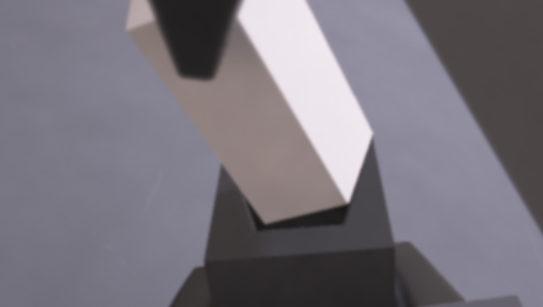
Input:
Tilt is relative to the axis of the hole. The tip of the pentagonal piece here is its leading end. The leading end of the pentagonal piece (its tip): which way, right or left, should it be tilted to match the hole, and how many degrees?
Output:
Left, 21°
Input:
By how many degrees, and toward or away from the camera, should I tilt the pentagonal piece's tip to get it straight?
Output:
4 degrees, toward the camera.
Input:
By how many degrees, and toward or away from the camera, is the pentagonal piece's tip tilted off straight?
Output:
4 degrees, away from the camera.
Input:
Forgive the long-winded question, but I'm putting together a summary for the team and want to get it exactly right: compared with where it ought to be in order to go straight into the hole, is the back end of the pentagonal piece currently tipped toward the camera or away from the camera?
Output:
Toward
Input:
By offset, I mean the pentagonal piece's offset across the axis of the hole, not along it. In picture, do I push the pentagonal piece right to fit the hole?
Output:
No
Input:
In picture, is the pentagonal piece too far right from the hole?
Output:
Yes
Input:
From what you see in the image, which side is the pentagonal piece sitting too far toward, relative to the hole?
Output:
The right
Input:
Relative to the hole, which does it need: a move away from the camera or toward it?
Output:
away
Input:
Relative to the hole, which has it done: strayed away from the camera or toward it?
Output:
toward
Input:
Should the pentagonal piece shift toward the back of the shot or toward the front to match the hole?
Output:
Toward the back
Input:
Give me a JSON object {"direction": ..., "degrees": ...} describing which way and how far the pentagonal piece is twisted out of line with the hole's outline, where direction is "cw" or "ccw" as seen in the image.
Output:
{"direction": "cw", "degrees": 7}
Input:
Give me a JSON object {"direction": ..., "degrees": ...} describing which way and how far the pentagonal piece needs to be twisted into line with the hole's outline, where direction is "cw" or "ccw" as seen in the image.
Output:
{"direction": "ccw", "degrees": 7}
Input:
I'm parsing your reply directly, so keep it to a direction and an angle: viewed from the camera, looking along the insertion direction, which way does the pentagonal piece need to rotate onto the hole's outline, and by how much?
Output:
counterclockwise 7°
